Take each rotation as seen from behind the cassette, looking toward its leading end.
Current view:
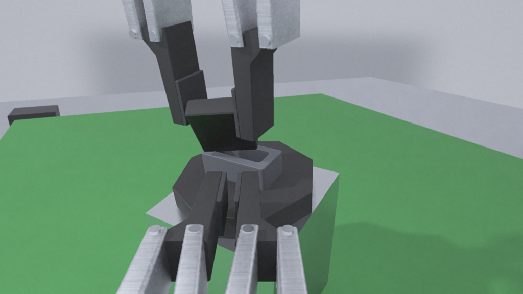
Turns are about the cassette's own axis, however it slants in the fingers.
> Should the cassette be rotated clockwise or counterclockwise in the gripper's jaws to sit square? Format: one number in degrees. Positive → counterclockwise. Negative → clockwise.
-24.4
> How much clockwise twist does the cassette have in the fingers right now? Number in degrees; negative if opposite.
-24.4
